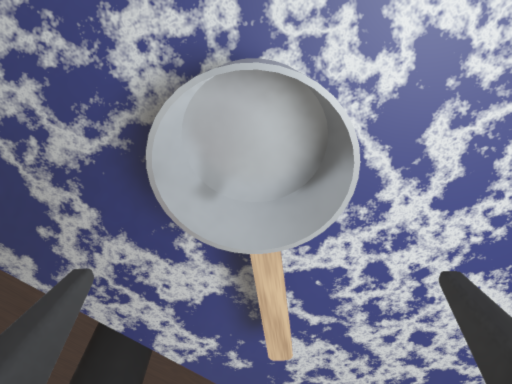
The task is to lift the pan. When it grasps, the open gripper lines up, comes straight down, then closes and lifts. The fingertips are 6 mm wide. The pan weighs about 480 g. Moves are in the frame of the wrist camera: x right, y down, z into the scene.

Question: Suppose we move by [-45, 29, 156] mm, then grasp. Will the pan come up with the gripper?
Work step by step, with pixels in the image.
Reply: Open fingertips: [129, 263] and [272, 264]
Their height above the table: 44 mm
Way in: a finger hits the pan at [273, 271].
Answer: No.

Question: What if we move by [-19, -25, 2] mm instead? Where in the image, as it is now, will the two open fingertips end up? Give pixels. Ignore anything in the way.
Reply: [38, 197] and [378, 197]

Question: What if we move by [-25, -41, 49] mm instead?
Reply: [88, 159] and [328, 159]

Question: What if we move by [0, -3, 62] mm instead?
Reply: [150, 239] and [373, 240]

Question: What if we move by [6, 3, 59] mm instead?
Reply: [160, 252] and [387, 253]
